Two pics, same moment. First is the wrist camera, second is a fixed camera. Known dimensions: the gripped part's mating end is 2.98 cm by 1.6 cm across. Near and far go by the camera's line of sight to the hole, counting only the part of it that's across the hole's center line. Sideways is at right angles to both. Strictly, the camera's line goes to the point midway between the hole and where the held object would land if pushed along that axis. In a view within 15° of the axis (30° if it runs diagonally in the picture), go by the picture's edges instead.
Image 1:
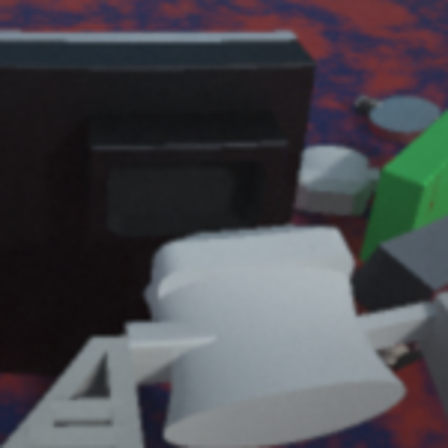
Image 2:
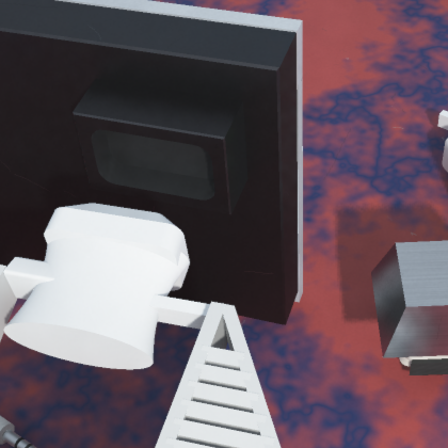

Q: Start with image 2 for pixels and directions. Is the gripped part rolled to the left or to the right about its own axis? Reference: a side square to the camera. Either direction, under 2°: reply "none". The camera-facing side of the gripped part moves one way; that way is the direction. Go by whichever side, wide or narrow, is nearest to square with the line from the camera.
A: left

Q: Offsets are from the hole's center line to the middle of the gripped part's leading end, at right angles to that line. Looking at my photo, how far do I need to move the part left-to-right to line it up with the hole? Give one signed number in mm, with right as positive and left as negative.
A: -1.6 mm

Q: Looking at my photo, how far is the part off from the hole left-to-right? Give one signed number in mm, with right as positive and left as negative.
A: +1.6 mm

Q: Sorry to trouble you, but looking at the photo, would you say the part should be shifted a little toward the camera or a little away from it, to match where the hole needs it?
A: away

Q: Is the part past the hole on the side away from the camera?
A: No

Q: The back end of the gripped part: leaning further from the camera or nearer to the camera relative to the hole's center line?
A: further

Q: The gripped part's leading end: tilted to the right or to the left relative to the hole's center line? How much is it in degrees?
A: left, 5°

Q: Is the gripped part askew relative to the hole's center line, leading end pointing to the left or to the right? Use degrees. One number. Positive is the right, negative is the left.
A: -5

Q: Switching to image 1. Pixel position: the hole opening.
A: (186, 199)

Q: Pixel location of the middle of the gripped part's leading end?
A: (240, 252)

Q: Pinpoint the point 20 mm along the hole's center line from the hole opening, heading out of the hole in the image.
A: (201, 261)

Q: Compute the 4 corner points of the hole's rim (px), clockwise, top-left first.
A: (108, 163), (269, 159), (257, 231), (105, 235)

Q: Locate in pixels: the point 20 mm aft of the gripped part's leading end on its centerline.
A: (269, 345)

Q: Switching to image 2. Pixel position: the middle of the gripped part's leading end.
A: (129, 222)

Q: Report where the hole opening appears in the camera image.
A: (153, 165)

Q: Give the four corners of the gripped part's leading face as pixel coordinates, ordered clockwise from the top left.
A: (85, 201), (165, 214), (172, 242), (94, 230)

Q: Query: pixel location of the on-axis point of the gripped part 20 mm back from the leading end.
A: (98, 295)

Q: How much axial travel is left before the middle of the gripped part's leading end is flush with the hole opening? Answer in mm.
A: 25.5 mm

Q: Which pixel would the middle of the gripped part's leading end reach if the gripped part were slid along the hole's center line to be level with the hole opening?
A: (169, 149)

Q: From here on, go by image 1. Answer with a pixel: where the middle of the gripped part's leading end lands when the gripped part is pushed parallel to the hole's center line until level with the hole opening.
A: (214, 173)

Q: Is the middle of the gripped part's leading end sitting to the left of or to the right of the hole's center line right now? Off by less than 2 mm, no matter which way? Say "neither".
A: right
